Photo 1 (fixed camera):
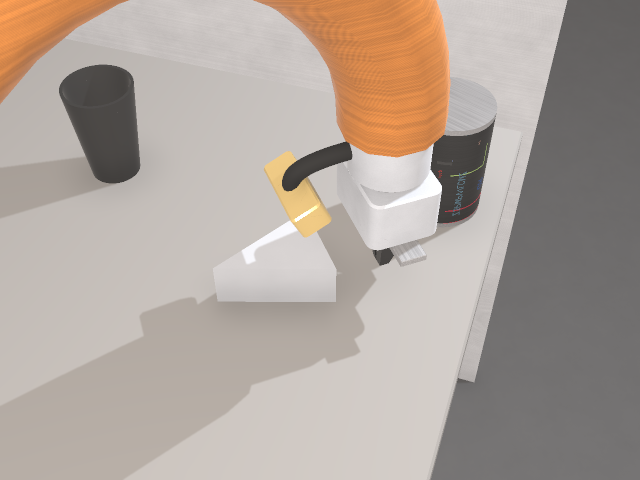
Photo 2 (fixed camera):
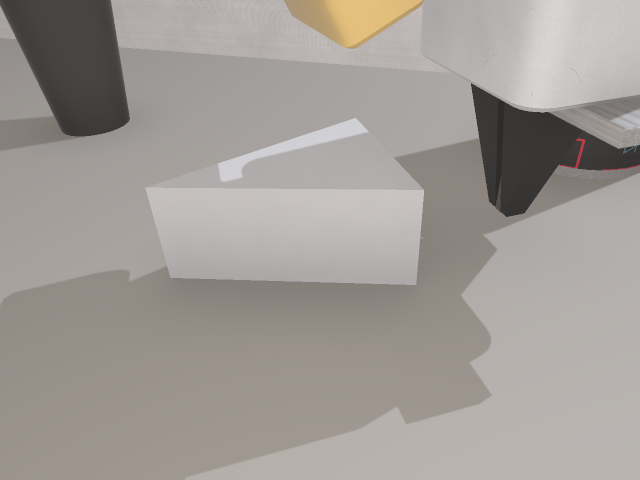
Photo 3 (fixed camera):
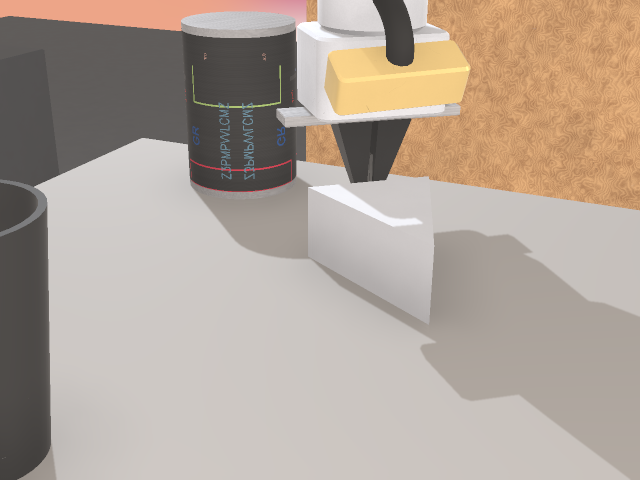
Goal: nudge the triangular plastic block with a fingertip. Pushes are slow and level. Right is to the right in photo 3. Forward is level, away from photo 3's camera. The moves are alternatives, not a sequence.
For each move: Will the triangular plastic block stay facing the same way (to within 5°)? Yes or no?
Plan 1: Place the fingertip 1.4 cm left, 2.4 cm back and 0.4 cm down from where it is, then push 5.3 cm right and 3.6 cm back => No
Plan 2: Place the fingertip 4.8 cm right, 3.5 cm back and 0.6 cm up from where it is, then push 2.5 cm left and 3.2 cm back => No
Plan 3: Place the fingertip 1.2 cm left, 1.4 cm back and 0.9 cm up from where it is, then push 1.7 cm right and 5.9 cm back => Yes
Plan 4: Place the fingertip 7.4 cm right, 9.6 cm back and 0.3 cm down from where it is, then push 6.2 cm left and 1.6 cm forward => Yes
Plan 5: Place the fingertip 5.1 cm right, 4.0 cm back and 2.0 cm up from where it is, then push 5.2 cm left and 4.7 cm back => No
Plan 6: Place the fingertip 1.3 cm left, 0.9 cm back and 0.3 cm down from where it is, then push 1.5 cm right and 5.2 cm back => Yes
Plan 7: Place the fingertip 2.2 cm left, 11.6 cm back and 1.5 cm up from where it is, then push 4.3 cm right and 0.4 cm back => No
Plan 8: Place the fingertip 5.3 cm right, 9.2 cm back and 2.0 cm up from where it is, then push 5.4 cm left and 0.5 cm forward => No
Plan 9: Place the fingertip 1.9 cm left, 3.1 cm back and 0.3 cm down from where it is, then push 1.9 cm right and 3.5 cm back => Yes
